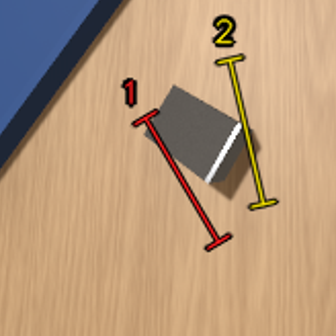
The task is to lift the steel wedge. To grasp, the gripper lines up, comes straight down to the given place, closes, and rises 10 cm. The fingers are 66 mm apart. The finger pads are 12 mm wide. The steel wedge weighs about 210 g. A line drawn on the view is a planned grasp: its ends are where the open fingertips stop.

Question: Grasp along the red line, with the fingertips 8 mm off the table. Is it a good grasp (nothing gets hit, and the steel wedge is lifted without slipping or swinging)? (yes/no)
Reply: no
